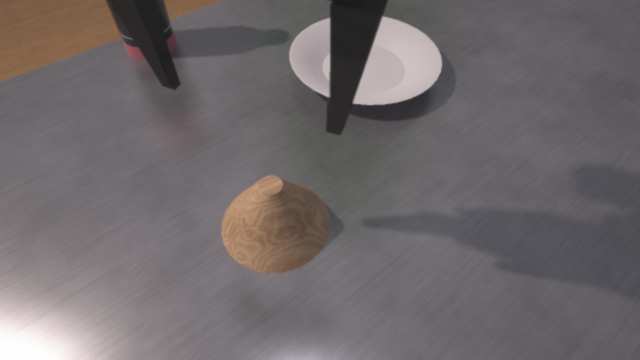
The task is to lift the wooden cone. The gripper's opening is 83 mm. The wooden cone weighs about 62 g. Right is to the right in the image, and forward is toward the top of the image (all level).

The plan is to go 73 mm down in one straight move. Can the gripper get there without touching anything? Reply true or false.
true
